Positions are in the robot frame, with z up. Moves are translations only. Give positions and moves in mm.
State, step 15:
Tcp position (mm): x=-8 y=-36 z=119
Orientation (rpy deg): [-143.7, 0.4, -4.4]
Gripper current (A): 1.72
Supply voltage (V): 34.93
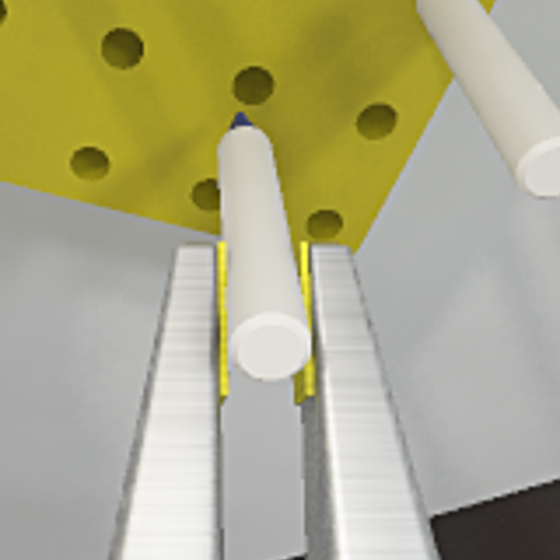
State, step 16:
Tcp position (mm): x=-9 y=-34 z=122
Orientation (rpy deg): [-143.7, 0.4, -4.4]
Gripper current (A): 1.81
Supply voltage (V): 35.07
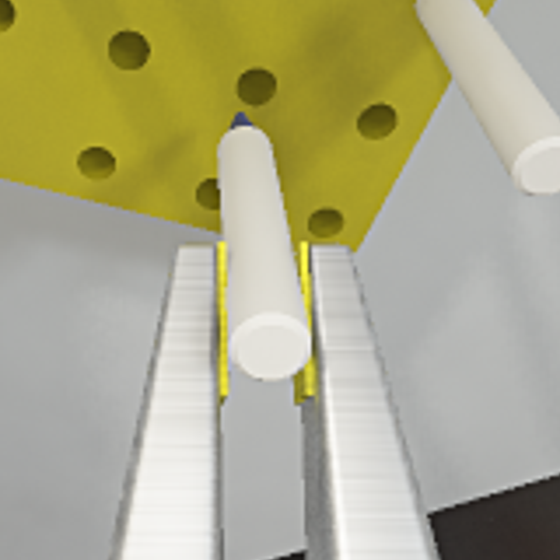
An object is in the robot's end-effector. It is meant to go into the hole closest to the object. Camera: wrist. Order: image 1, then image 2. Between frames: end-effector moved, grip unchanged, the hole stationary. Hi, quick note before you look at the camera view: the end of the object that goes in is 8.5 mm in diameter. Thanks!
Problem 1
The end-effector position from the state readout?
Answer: x=-9 y=-34 z=122
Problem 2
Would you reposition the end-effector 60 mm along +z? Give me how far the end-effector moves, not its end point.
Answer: x=0 y=0 z=60
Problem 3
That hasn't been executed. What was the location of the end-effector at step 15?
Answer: x=-8 y=-36 z=119
